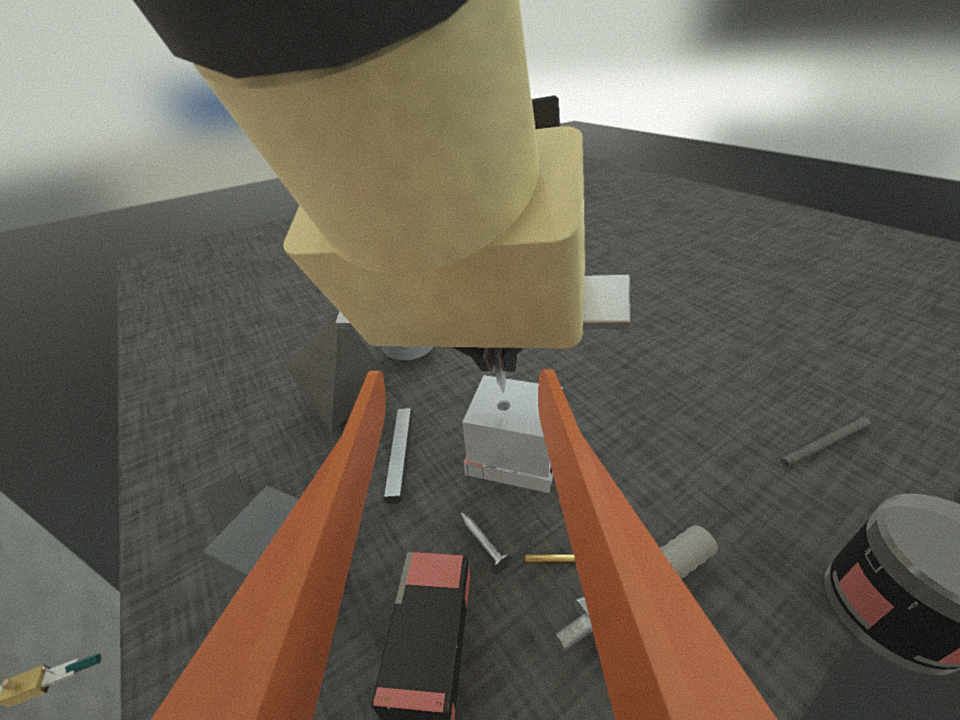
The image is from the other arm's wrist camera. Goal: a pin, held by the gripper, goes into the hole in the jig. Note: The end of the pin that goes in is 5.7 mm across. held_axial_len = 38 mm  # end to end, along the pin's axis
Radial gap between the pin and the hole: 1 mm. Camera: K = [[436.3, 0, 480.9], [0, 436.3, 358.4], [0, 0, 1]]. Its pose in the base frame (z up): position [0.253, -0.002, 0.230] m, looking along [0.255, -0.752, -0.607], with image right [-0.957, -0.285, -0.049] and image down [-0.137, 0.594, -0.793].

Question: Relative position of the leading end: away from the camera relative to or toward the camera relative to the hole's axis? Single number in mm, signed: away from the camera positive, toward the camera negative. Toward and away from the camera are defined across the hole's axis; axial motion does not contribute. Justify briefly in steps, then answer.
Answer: Leading end at (503, 392), hole at (503, 405)
Gap along the axis ≈ 8.4 mm
Pushed straight in, it lands at (503, 403)
Its miss has a component of 2.2 px away from the camera
Scale that way ≈ 1.14 px/mm
Offset = 2.2 / 1.14 = 1.9 mm
Answer: 1.9

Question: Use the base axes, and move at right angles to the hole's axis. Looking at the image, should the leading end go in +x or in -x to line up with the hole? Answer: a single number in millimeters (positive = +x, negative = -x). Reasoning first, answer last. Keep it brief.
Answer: Move right ≈ -0.2 mm, along [-0.96, -0.26, 0.00]
Move away from the camera ≈ -1.9 mm, along [0.26, -0.96, 0.00]
x: -0.2 × -0.96 + -1.9 × 0.26 = -0.3 mm
Answer: -0.3

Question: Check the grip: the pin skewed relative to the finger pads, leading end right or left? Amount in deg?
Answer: 1° right

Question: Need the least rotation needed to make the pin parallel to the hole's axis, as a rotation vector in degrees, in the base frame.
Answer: [-2, -7, 0]

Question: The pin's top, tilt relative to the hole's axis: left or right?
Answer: left

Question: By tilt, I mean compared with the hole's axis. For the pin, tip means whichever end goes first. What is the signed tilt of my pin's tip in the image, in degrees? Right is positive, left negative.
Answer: 6°

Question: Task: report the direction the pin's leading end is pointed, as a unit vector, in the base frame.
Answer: [-0.12, 0.03, -0.99]

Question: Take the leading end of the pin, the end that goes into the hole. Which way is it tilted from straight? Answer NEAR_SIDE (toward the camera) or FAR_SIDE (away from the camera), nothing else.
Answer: NEAR_SIDE

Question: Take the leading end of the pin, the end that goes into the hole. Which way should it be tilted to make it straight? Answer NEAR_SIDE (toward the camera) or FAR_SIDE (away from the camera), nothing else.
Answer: FAR_SIDE

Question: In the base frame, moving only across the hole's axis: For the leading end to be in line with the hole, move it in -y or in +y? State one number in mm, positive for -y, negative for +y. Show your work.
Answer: Move right ≈ -0.2 mm, along [-0.96, -0.26, 0.00]
Move away from the camera ≈ -1.9 mm, along [0.26, -0.96, 0.00]
y: -0.2 × -0.26 + -1.9 × -0.96 = 1.9 mm
Answer: -1.9

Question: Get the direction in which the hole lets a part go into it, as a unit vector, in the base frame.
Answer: [0.00, 0.00, -1.00]
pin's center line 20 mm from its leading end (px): (499, 365)
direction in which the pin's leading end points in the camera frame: [0.15, 0.82, 0.55]
